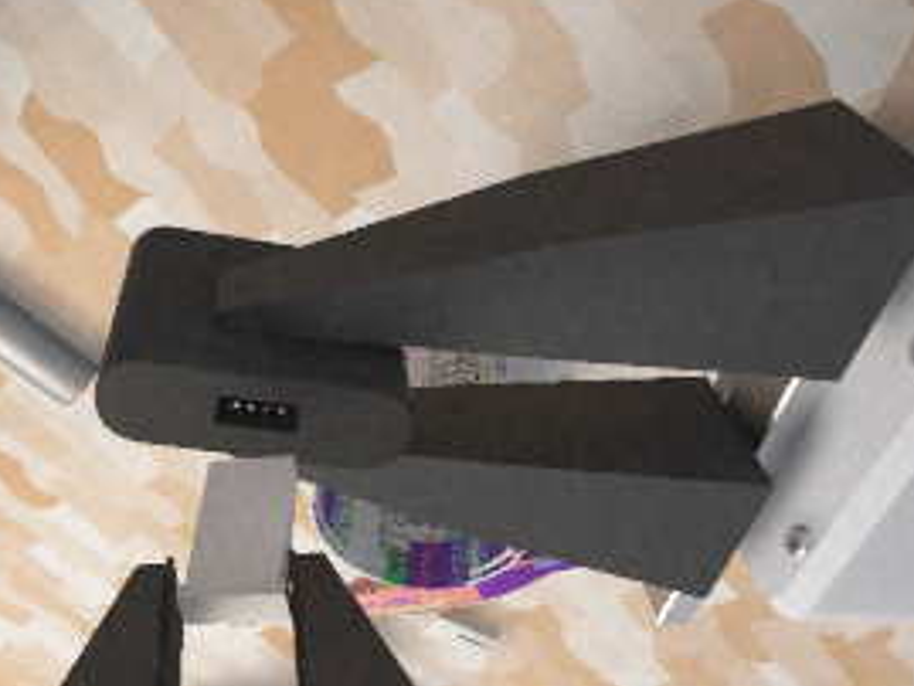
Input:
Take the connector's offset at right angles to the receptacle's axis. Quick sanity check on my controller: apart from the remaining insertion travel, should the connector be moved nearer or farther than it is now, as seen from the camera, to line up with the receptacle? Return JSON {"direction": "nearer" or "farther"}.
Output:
{"direction": "nearer"}
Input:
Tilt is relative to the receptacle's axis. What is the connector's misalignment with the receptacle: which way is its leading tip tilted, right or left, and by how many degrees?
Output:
Right, 4 degrees
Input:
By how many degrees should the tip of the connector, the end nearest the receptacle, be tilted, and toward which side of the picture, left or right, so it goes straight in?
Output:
4° to the left
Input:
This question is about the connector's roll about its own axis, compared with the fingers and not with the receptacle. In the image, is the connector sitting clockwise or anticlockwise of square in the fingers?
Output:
anticlockwise
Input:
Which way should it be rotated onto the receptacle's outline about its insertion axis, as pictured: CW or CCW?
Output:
CW
